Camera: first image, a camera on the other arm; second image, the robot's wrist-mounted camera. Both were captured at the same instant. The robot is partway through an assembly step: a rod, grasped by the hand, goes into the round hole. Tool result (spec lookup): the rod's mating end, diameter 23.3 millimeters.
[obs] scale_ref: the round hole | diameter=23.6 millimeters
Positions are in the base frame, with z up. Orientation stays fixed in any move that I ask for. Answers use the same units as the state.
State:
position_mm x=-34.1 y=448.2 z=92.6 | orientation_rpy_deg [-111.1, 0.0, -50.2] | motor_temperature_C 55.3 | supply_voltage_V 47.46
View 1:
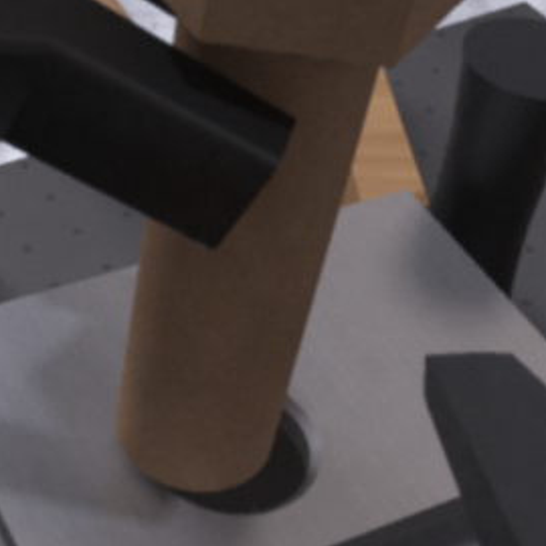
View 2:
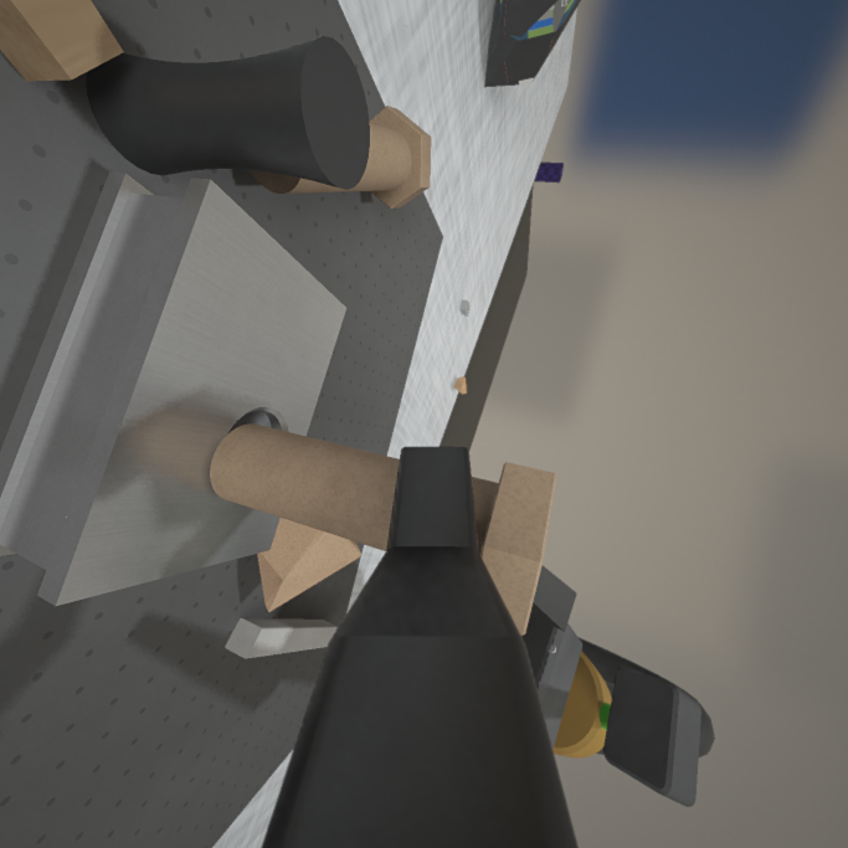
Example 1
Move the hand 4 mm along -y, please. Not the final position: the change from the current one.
x=0.0 y=-4.0 z=0.0

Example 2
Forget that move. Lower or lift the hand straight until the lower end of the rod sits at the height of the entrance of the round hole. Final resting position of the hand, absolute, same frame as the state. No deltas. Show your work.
Now at x=-34.1 y=448.2 z=92.6
Move by x=0.0 y=0.0 z=-0.7
x: -34.1 + 0.0 = -34.1
y: 448.2 + 0.0 = 448.2
z: 92.6 - 0.7 = 91.9
Answer: x=-34.1 y=448.2 z=91.9
